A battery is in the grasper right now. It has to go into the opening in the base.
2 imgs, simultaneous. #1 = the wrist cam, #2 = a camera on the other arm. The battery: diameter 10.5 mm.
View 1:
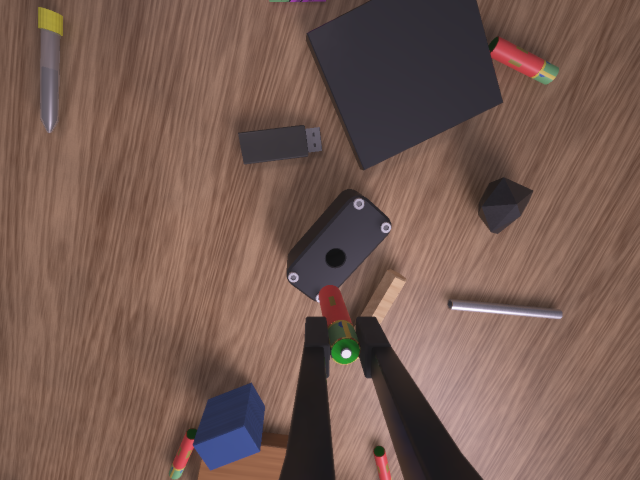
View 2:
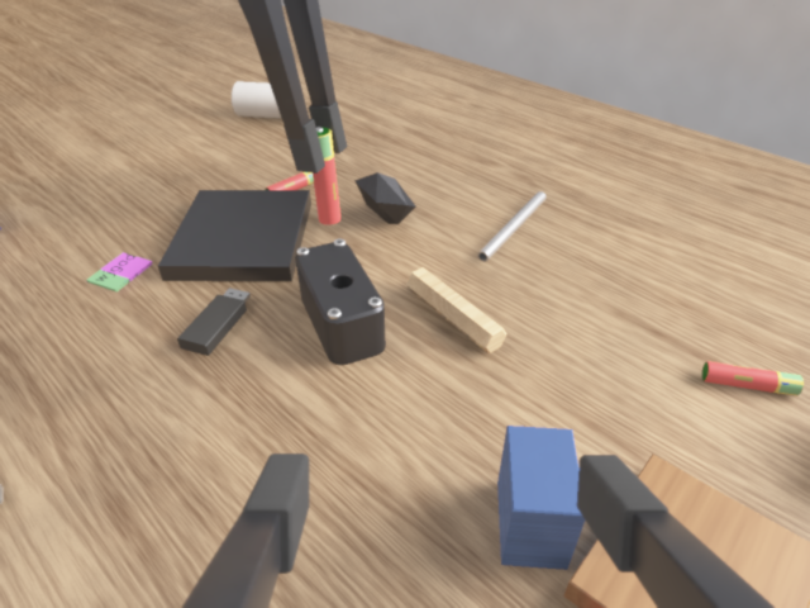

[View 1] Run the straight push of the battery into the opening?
No. Move the battery 8.7 mm right. Then guide it straight in.
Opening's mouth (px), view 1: [335, 258]
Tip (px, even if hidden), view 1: [329, 295]
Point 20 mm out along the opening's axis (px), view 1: [340, 270]
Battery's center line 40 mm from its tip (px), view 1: [343, 344]
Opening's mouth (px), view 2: [341, 281]
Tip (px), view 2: [329, 219]
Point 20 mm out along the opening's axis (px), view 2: [338, 250]
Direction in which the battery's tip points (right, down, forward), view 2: [0.03, 0.77, 0.63]
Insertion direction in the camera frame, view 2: [0.01, 0.76, 0.65]
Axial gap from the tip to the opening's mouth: 44.0 mm
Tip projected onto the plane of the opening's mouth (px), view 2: [337, 290]
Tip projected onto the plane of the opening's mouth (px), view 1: [321, 262]

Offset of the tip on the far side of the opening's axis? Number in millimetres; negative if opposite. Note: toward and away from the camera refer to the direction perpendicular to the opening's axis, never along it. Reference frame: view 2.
-8.2

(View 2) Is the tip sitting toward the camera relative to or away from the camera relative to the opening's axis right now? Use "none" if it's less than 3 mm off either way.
Toward
